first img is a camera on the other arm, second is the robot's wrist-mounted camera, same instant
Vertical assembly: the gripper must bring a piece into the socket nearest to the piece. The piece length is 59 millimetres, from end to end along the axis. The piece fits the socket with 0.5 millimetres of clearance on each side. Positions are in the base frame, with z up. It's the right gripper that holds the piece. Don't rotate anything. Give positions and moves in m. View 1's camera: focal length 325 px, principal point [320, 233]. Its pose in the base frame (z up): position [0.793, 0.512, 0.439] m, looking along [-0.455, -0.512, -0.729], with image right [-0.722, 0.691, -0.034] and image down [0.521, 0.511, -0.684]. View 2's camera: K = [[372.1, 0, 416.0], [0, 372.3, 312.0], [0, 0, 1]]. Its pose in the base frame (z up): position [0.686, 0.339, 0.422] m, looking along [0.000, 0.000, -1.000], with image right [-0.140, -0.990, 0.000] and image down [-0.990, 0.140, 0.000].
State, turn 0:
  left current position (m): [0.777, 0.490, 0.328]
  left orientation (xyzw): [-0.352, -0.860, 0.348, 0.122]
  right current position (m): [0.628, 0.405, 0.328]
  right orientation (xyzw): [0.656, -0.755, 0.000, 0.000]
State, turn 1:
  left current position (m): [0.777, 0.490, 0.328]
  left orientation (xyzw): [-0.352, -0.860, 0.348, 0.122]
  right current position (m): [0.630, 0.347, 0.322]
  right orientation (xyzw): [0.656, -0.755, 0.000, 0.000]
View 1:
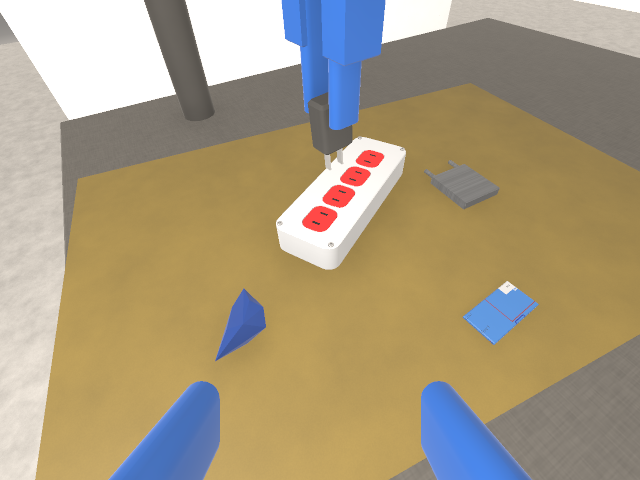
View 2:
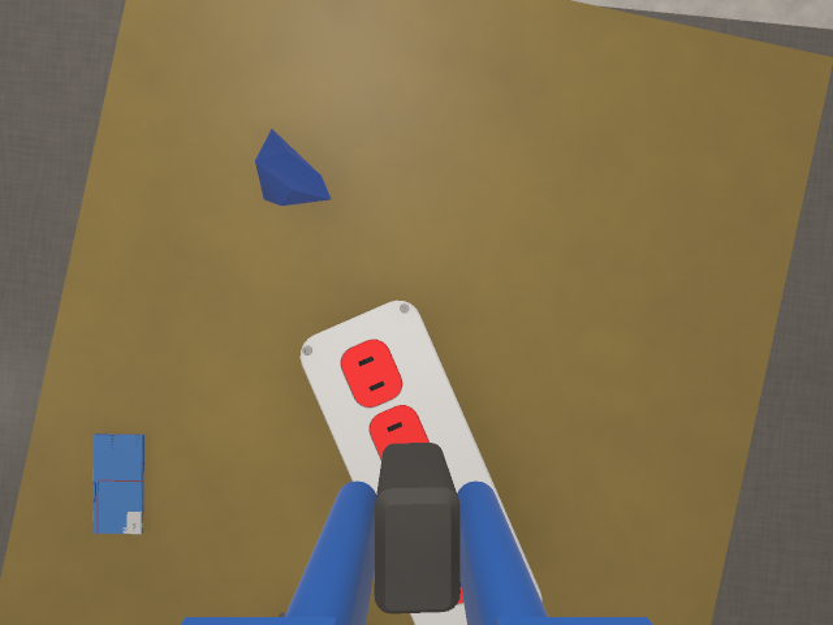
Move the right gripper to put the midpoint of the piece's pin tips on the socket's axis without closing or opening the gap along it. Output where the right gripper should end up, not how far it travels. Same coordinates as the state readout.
[0.630, 0.353, 0.322]
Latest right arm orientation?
[0.656, -0.755, 0.000, 0.000]
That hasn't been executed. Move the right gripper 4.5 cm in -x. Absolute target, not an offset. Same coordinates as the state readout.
[0.585, 0.347, 0.322]
